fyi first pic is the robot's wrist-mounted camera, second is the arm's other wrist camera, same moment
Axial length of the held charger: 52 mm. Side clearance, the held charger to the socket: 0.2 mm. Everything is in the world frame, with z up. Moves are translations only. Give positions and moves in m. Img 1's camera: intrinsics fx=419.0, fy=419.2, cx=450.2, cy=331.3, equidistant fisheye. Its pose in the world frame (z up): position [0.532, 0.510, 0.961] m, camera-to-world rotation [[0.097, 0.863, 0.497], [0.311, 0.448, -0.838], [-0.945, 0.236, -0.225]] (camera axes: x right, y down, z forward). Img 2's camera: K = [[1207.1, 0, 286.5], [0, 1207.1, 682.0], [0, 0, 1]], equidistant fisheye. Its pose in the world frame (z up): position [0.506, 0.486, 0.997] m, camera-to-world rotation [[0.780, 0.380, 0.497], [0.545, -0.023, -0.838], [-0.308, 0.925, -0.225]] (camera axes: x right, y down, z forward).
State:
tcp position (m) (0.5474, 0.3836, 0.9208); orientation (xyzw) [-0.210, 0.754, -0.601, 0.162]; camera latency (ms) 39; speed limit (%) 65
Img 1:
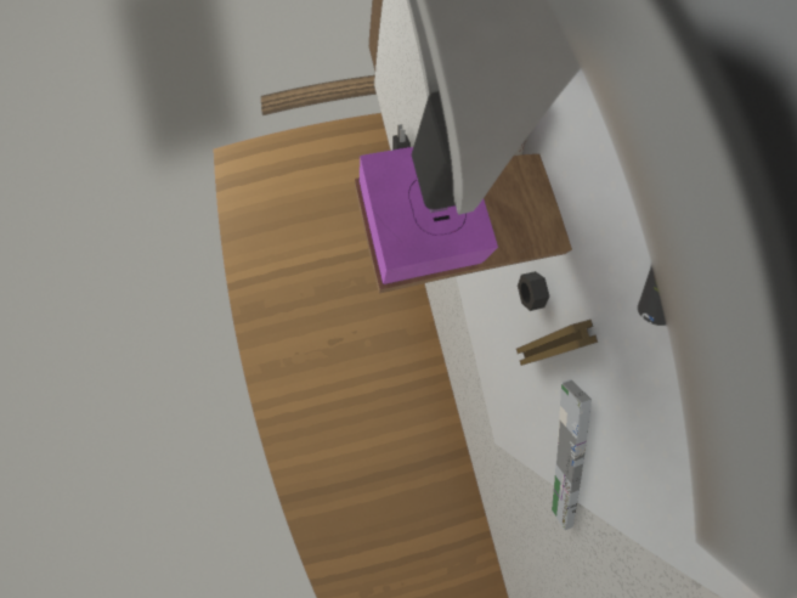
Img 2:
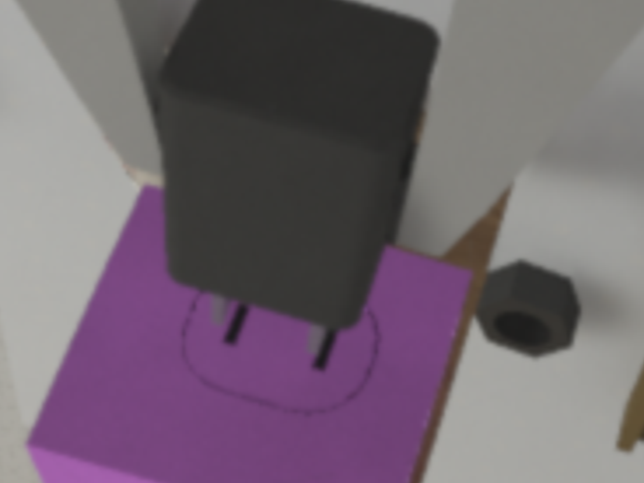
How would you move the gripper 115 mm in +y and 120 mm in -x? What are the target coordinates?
(0.4274, 0.4986, 0.9208)
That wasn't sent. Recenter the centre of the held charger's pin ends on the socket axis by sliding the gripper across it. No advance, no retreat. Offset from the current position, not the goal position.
(0.0003, 0.0002, -0.0031)
